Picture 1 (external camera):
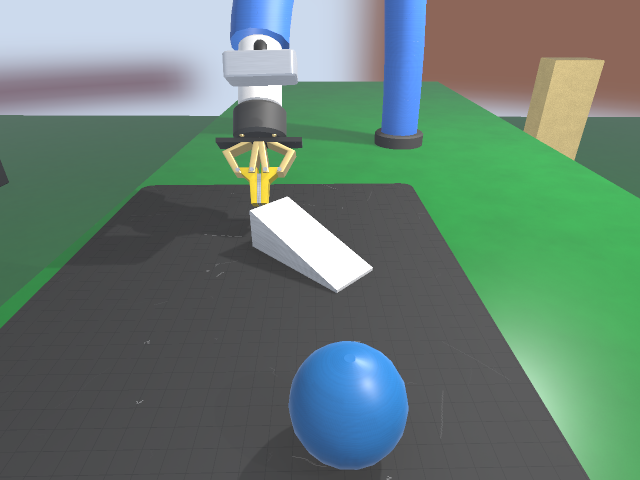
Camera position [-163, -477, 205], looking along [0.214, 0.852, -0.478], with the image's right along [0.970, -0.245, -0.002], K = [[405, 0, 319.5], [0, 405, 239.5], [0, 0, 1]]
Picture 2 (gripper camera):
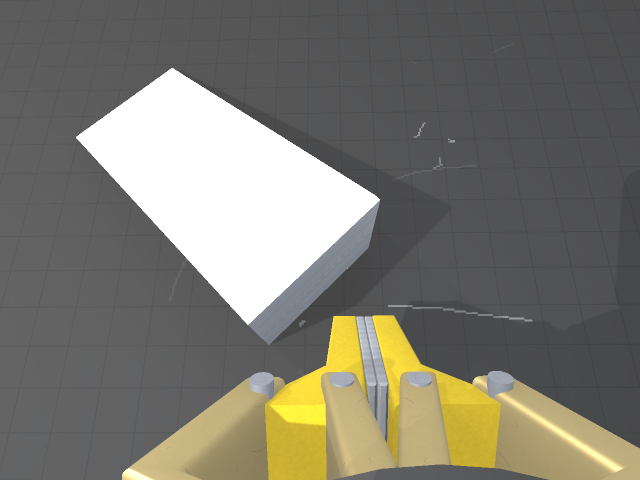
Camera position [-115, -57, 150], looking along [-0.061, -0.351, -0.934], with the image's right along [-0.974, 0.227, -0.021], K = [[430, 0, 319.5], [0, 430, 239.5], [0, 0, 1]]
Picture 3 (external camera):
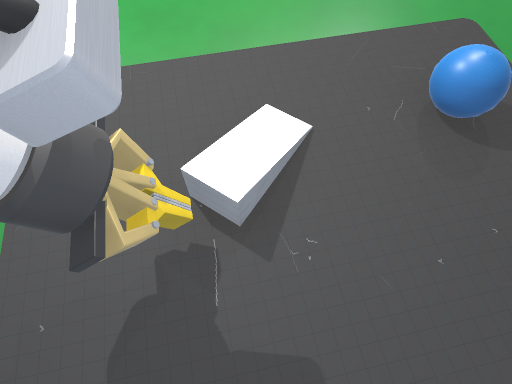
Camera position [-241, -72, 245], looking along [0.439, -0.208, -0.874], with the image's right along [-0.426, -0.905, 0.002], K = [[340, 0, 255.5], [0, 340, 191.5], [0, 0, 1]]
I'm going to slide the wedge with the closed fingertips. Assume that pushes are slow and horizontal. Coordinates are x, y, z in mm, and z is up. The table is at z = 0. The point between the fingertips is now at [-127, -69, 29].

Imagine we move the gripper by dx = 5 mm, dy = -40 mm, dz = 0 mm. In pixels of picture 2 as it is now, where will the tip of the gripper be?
[314, 221]

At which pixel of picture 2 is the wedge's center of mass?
[236, 203]

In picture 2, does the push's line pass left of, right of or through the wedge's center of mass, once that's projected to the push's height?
Right of it

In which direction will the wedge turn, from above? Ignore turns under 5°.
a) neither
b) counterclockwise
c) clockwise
b
